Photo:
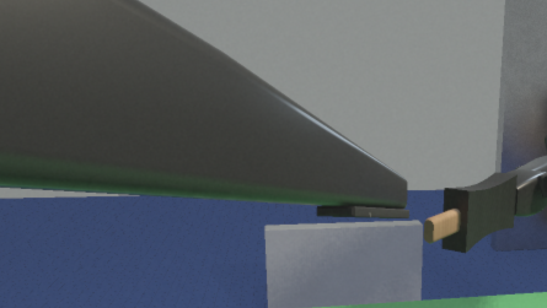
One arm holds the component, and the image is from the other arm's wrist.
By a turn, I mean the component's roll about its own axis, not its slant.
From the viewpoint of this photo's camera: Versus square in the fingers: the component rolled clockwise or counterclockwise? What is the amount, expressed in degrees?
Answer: clockwise, 19 degrees
